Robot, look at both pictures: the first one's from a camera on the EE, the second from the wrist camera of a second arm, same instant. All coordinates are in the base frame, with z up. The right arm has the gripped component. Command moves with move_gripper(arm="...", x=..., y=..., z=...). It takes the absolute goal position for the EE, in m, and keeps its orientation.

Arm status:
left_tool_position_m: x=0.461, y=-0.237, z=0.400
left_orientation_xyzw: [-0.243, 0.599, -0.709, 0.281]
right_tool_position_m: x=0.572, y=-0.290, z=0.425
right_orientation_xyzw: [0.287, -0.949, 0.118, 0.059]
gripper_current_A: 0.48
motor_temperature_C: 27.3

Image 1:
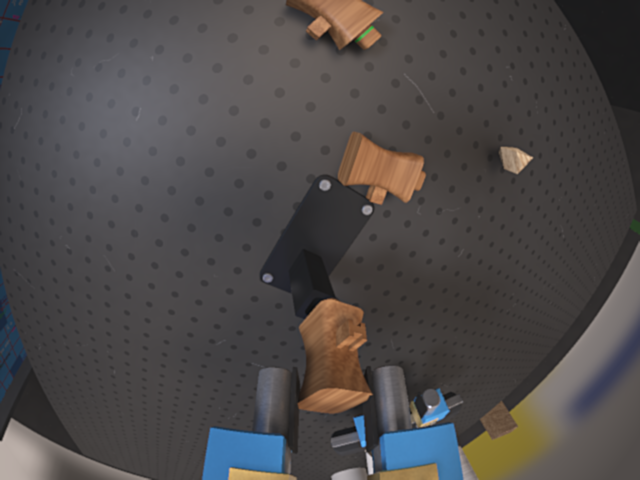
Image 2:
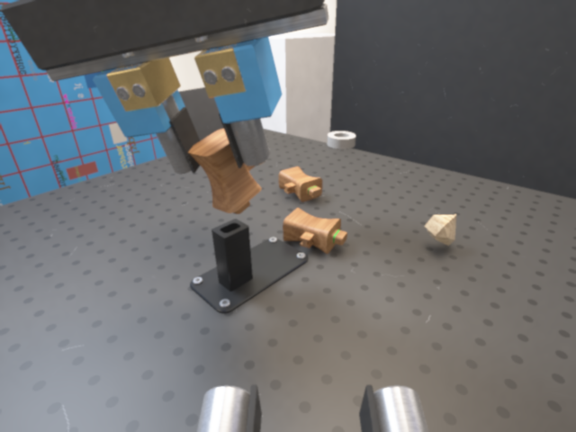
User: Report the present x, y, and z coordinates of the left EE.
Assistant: x=0.461, y=-0.237, z=0.400
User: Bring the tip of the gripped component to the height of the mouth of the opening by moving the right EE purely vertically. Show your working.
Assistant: Now at x=0.572, y=-0.290, z=0.425
Move by x=0.000, y=0.000, z=-0.009
x: 0.572 + 0.000 = 0.572
y: -0.290 + 0.000 = -0.290
z: 0.425 - 0.009 = 0.416
So: move_gripper(arm="right", x=0.572, y=-0.290, z=0.416)
